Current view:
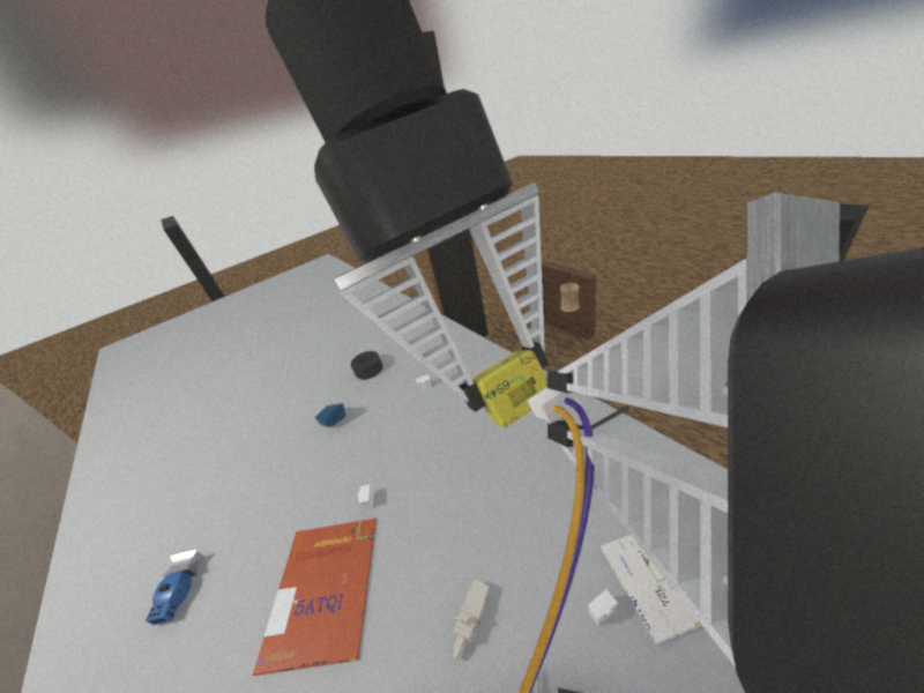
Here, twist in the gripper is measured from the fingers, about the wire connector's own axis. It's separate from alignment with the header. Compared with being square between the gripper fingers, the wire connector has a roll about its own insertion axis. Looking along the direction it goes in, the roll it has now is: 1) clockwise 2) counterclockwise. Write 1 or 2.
2
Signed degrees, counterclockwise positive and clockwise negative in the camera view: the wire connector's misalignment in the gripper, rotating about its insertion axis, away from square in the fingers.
28.8°
